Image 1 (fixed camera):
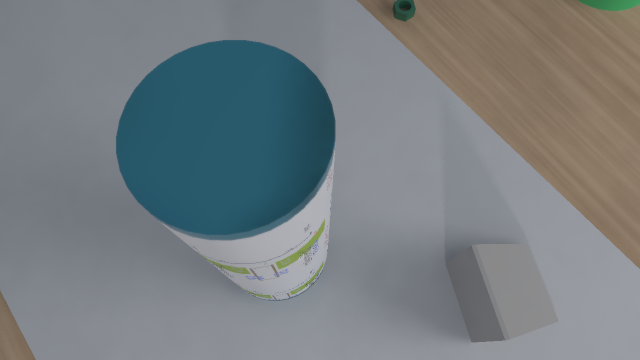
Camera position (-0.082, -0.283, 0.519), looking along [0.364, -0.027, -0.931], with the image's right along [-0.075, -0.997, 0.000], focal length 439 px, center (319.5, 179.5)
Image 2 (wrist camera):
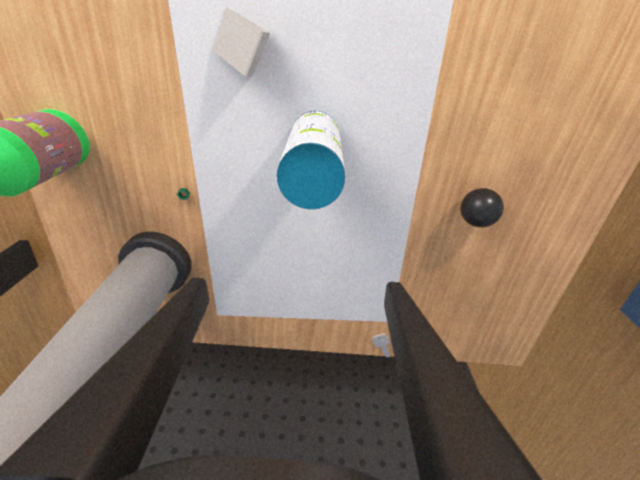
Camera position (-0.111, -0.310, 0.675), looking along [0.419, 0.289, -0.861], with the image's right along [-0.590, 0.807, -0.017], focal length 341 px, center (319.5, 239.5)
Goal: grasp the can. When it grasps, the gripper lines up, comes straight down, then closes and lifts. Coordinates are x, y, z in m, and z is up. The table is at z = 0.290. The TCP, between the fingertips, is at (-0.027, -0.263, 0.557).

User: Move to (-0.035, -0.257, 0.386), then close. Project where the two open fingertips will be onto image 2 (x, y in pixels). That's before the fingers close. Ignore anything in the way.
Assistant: (278, 162) and (368, 164)

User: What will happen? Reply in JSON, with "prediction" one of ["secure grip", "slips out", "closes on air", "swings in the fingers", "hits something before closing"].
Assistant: {"prediction": "secure grip"}

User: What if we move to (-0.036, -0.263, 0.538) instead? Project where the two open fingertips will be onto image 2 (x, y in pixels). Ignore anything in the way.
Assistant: (229, 251) and (392, 254)

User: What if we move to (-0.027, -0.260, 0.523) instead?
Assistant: (233, 252) and (380, 255)
